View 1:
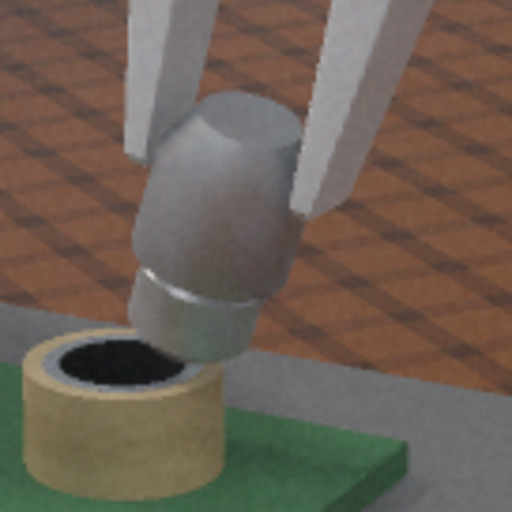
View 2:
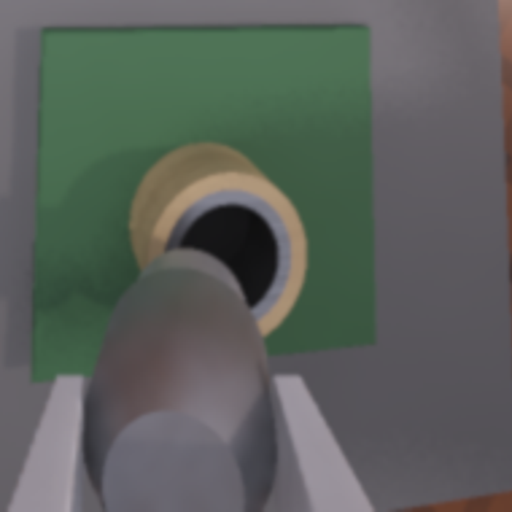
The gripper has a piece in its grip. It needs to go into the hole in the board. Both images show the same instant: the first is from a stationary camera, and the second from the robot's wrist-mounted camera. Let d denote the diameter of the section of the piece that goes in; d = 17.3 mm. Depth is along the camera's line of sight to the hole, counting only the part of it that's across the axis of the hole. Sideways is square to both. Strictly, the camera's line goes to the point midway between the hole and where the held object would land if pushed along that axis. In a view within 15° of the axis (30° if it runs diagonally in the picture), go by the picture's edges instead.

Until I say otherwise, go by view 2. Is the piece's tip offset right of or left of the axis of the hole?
left
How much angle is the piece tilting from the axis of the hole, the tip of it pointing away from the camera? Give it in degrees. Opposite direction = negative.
12
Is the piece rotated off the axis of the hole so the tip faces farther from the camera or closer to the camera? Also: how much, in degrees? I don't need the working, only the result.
farther, 12°
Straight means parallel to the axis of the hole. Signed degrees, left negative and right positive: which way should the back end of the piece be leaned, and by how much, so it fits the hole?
+14°
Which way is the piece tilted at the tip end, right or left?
Right
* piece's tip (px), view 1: [184, 339]
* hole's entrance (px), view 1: [122, 363]
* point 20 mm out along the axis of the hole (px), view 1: [119, 229]
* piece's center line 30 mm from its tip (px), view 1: [238, 159]
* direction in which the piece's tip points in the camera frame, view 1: [-0.13, 0.84, 0.53]
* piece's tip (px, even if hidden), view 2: [188, 302]
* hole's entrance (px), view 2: [228, 260]
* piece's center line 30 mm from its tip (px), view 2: [176, 443]
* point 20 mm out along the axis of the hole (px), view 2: [277, 337]
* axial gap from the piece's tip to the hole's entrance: 3.6 mm
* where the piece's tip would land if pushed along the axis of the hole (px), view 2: [182, 289]
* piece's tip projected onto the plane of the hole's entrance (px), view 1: [185, 363]
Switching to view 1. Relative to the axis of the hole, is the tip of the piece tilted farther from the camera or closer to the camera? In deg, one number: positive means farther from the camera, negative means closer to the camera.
12
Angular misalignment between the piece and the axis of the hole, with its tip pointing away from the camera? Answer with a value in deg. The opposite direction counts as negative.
12
